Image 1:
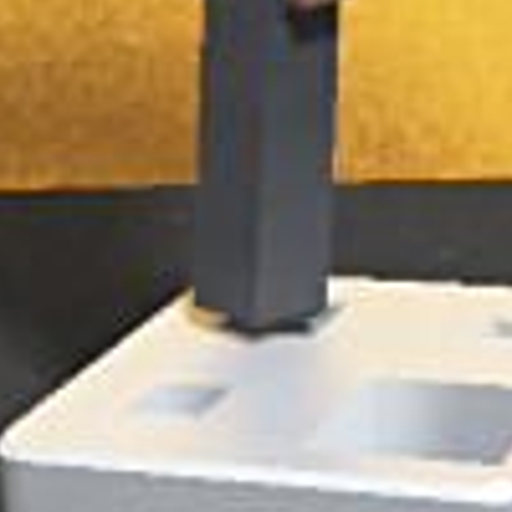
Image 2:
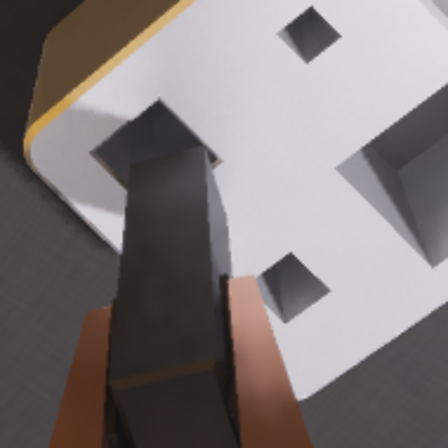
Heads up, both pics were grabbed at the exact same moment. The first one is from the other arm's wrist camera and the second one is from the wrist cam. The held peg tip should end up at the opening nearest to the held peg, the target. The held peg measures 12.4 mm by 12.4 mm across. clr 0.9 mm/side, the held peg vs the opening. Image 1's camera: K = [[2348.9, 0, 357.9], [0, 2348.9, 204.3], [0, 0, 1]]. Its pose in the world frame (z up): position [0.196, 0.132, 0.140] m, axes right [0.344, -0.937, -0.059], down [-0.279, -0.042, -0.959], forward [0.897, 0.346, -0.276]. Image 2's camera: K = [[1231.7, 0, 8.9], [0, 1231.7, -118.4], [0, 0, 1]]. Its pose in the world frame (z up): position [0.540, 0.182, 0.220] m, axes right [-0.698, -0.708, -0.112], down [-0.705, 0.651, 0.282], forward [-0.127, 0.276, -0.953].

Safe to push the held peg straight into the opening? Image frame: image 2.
No. Swing the held peg's rear end 7° away from the viewer, pivoting on its tip. Twist it 26° anticlockwise, as seen from its rear end. Shift the held peg 3 mm to the left and 5 mm toward the viewer. Then push it straight in.
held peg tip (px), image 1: (259, 313)
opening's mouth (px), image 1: (279, 314)
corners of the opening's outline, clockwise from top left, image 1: (209, 328), (250, 294), (347, 300), (309, 334)
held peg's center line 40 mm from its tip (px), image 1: (271, 7)
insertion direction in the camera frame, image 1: [0.06, 0.96, 0.28]
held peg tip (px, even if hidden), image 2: (178, 188)
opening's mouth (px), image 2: (155, 157)
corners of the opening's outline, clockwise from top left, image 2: (93, 153), (158, 100), (218, 160), (153, 211)
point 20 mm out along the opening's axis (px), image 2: (156, 224)
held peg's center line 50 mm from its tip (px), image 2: (178, 354)
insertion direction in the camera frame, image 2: [0.11, -0.28, 0.95]
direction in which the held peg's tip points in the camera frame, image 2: [0.13, -0.16, 0.98]
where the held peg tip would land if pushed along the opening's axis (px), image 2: (178, 182)
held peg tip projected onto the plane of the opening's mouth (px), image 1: (260, 327)
